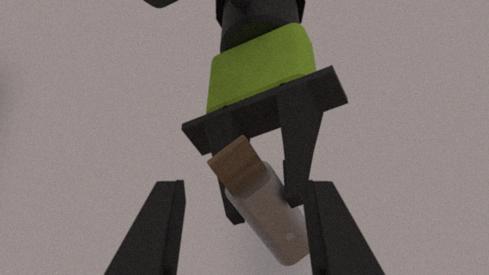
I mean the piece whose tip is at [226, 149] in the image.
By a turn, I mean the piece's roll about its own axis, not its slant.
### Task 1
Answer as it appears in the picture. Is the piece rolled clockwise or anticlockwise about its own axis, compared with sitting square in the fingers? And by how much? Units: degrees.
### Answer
Anticlockwise, 28 degrees
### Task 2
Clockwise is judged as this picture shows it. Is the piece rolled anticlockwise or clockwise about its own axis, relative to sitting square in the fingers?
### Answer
Anticlockwise
